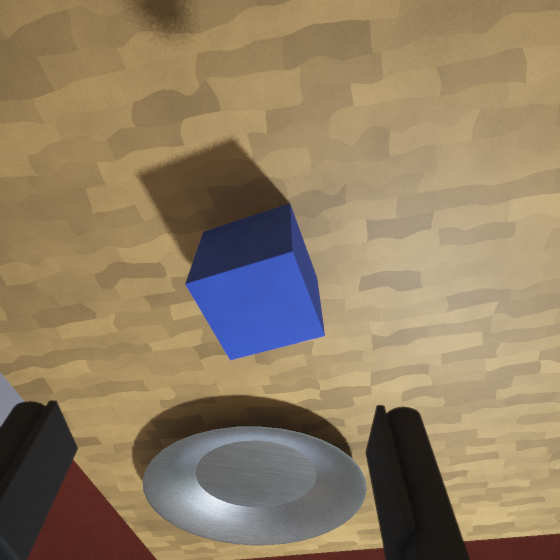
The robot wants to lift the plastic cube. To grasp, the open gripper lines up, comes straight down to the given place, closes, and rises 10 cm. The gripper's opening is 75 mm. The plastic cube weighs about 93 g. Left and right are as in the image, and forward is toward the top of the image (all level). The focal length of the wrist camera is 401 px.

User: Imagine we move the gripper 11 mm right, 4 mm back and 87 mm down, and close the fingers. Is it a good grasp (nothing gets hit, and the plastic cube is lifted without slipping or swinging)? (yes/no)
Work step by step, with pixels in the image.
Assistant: Open fingertips: [184, 256] and [357, 259]
Their height above the table: 34 mm
Way in: clear.
The fingers overlap it by 13 mm from their tips.
Width at the pads: 49 mm
Once gripped, the pads press on it about 5° from head-on.
Weight: about 93 g
Center of mass: [260, 280], 19 mm horizontally from the middle of where it's gripped
The pads can hold that.
Answer: yes

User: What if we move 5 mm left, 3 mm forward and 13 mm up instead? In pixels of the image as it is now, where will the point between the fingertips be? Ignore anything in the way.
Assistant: [188, 470]

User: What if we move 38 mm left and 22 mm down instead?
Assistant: [101, 360]

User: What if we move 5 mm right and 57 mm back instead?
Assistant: [249, 533]

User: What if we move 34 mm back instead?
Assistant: [229, 498]

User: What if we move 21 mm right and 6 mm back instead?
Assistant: [301, 441]

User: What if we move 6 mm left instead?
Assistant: [194, 426]

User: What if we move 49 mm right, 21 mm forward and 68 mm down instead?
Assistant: [375, 226]
